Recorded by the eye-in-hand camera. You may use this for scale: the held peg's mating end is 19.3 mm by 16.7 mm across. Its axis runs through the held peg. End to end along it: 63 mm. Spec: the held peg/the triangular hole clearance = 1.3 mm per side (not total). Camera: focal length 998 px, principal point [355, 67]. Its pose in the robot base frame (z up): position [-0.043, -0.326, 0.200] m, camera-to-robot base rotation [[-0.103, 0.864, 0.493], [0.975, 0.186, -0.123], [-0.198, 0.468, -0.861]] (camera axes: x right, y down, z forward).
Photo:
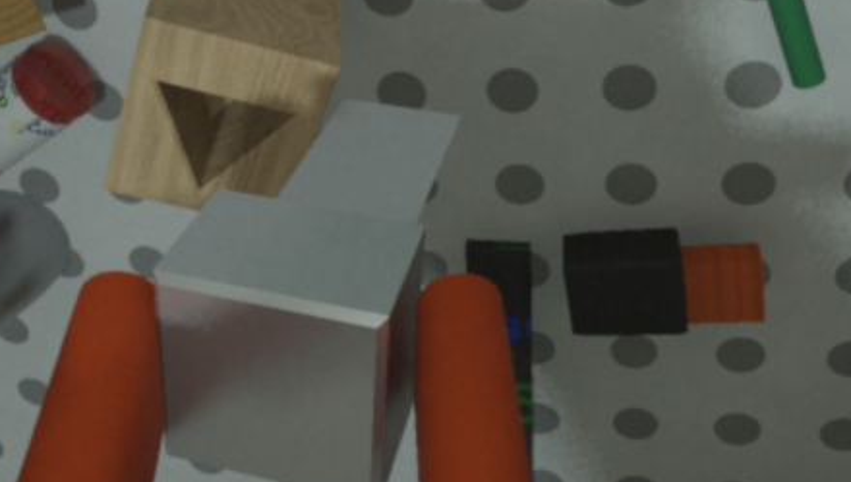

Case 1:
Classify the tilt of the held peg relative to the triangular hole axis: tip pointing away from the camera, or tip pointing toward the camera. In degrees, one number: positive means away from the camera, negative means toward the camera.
8

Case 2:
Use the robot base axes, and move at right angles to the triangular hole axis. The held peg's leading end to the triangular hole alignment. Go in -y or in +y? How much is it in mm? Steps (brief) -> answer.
Move right ≈ -30.5 mm, along [-0.05, 0.97, -0.22]
Move away from the camera ≈ 4.4 mm, along [1.00, 0.04, -0.06]
y: -30.5 × 0.97 + 4.4 × 0.04 = -29.4 mm
So: -y, 29.4 mm

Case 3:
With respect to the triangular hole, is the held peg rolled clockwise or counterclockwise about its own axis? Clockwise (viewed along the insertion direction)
counterclockwise

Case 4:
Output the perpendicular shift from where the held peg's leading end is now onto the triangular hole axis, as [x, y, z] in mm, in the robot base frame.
[6.0, -29.5, 6.5]

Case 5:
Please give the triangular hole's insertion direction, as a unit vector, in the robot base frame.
[-0.05, -0.23, -0.97]

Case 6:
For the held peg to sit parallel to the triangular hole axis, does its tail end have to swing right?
yes

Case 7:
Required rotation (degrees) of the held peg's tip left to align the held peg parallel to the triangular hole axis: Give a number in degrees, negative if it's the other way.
17

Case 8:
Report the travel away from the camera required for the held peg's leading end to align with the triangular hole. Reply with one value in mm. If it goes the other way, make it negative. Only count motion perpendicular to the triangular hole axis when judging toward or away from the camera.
4.4

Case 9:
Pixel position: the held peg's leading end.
[400, 137]

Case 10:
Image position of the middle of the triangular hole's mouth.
[217, 132]

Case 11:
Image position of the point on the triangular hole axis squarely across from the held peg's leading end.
[213, 153]

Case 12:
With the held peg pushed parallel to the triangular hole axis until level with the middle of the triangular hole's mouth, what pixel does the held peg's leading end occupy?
[398, 116]

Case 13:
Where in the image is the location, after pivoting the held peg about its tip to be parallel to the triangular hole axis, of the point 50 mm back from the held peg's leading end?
[424, 384]

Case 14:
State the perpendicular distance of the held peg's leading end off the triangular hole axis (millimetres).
30.8 mm
